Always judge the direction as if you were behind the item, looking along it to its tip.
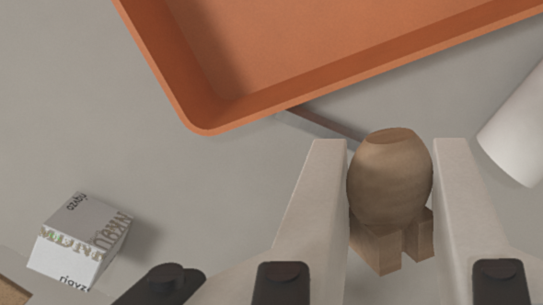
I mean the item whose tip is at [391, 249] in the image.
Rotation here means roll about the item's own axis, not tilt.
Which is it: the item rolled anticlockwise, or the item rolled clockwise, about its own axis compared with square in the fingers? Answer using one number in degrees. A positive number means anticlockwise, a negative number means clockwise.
+32
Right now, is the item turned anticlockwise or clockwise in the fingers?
anticlockwise
